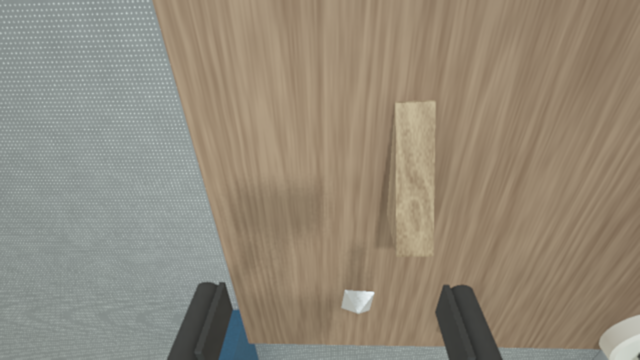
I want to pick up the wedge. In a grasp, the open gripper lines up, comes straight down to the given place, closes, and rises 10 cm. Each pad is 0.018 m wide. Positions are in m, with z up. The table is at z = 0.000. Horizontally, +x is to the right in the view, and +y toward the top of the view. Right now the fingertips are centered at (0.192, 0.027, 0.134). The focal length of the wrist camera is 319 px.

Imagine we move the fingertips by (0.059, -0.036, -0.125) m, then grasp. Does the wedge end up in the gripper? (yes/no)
yes

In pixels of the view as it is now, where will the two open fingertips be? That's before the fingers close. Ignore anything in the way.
(354, 188) and (461, 188)

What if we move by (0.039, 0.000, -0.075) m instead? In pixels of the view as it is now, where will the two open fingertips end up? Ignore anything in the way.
(329, 188) and (471, 188)

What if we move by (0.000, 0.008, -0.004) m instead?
(229, 273) and (439, 276)

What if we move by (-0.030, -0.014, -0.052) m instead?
(205, 230) and (352, 231)

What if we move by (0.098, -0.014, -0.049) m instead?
(436, 238) and (592, 239)
